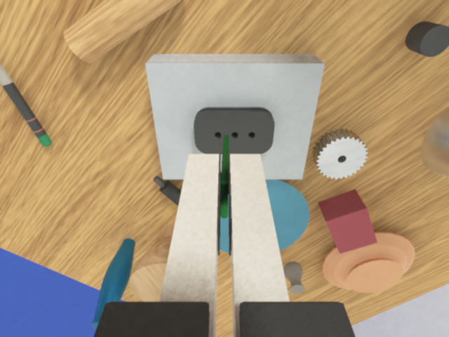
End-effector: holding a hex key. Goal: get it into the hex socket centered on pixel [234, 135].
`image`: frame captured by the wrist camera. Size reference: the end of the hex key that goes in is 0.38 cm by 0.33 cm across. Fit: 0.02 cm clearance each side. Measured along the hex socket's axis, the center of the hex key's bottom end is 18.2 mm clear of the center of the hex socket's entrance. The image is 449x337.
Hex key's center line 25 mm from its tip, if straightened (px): (226, 160)
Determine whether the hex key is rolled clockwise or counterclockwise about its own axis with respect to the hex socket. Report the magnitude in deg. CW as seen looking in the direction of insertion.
Unclear from this view: somewhere between 12° clockwise and 33° counterclockwise. A closer look or another angle would help.
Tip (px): (226, 137)
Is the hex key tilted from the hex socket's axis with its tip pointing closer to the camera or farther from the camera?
Farther
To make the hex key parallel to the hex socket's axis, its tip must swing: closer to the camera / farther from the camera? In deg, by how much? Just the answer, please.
3° closer
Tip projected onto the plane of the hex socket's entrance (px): (226, 123)
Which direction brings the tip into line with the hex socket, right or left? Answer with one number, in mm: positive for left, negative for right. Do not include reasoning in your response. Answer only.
-5.3
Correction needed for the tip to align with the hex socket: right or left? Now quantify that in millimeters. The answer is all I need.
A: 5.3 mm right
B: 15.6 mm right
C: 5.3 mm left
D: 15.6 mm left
A
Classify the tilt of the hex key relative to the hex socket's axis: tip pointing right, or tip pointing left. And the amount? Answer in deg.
1° right
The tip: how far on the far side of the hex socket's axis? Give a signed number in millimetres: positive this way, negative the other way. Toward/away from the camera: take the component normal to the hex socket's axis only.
-8.7
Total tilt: 3°
